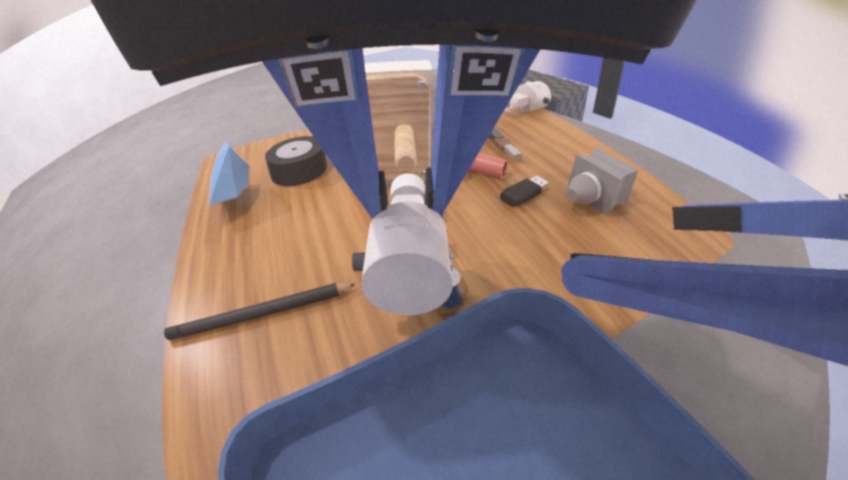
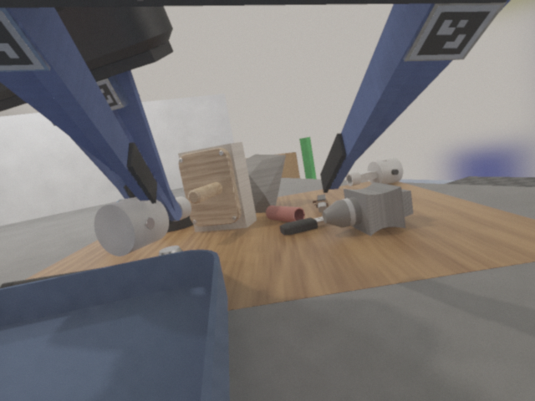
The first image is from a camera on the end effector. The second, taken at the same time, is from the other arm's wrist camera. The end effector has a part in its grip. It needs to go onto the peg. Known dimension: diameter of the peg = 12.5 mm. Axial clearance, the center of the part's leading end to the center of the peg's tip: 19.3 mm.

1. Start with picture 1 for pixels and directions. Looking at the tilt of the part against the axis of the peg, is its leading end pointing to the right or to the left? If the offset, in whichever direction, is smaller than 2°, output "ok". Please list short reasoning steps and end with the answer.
Leading end at x=408, y=188
50 mm back along its center line: x=407, y=251
If it were straight, that would be at x=413, y=254
The difference has a component of 5.9 px to the left
At about 2.44 px/mm, that's 5.9 / 2.44 = 2.4 mm
Its tail end leans asin(2.4 / 50) = 3° that way, so its leading end points to the right
Answer: Right
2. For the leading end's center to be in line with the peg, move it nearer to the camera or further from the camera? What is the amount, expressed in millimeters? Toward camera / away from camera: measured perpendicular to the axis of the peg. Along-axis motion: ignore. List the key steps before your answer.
Picture 1: leading end at x=408, y=188, peg at x=406, y=163
Picture 2: leading end at x=182, y=207, peg at x=193, y=197
Let g be the gap along the axis, d the offset away from picture 1's camera, and s the offset to the right in picture 1
s ≈ 0.2 mm
In picture 1 it looks 13.1 mm out along the axis: 0.48 g + 0.88 d = 13.1
In picture 2 it looks 4.4 mm across the axis (down is positive): 0.98 d + 0.18 s = 4.4
Solving: g = 19.1 mm, d = 4.5 mm
Answer: Nearer, 4.5 mm
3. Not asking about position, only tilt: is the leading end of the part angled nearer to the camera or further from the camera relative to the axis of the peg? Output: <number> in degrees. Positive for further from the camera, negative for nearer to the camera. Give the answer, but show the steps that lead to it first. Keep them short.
If it were straight, the part would be seen about 33° from end-on
It's seen about 31° from end-on
Its tail end leans 33 - 31 = 2° nearer to the camera, so its leading end points further from the camera
Answer: 2
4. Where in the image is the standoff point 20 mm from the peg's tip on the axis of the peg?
x=407, y=182
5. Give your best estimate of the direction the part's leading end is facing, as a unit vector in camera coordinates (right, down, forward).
[-0.06, -0.63, 0.78]
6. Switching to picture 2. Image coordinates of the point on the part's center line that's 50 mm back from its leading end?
x=137, y=222
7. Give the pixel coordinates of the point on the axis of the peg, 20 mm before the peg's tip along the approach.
x=180, y=202
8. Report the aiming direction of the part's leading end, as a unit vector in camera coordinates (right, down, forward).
[0.37, -0.19, 0.91]
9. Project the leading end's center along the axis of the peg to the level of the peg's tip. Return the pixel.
x=194, y=202
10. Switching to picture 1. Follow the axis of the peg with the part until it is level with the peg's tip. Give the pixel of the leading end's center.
x=406, y=170
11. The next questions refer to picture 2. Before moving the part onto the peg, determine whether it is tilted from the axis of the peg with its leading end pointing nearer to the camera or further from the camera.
Nearer
